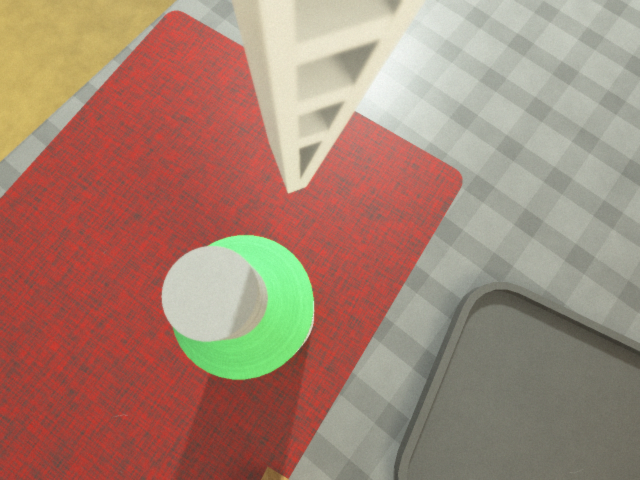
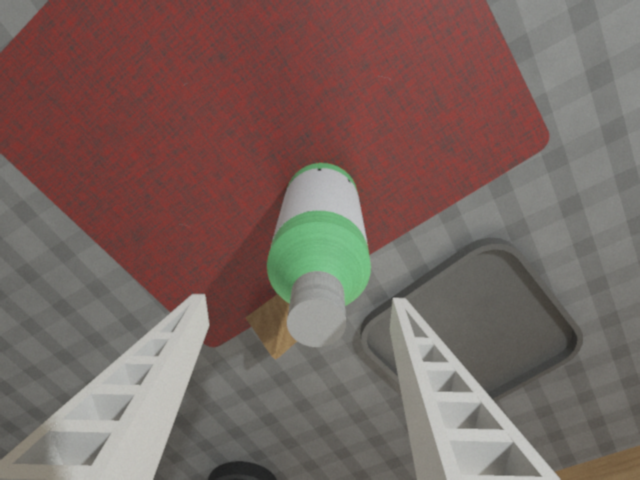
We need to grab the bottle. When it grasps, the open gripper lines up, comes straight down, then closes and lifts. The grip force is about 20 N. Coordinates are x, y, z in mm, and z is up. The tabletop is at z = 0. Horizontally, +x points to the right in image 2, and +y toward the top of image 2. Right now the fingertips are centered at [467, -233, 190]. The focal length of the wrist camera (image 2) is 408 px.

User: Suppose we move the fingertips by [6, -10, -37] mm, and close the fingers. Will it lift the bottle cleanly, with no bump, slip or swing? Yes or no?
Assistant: Yes

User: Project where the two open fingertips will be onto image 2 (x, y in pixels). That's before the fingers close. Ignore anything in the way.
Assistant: [241, 282] and [392, 285]

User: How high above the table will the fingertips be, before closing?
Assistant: 153 mm
